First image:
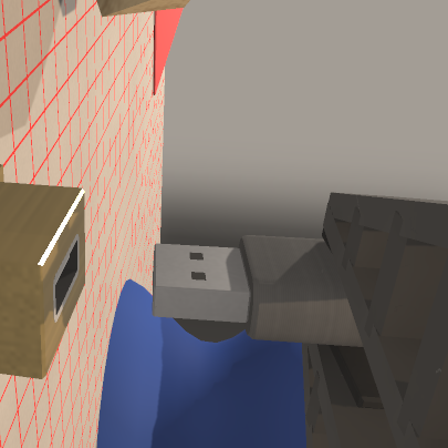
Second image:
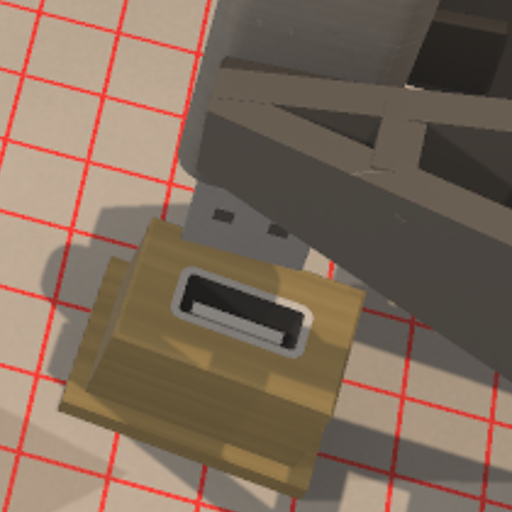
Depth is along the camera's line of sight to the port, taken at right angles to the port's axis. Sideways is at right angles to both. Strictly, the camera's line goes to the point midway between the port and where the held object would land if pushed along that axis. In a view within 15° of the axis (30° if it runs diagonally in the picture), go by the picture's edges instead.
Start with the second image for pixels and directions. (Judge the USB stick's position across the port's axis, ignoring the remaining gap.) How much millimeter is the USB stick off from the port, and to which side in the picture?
3.4 mm to the left
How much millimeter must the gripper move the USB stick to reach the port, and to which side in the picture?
3.4 mm to the right
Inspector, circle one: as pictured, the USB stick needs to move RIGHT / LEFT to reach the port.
Right
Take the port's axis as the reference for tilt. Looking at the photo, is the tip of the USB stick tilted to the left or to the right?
To the right.
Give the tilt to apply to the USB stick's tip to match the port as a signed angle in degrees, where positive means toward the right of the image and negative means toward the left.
-6.5°
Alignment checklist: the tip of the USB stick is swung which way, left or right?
right
